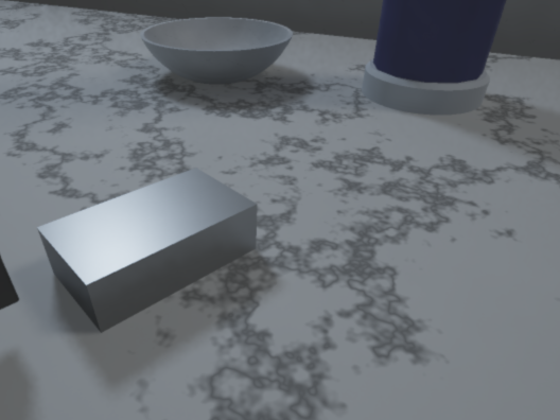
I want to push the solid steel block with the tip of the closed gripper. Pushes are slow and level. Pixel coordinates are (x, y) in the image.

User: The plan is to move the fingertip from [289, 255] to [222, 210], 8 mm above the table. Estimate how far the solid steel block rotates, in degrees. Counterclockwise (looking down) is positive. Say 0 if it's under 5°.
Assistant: 35
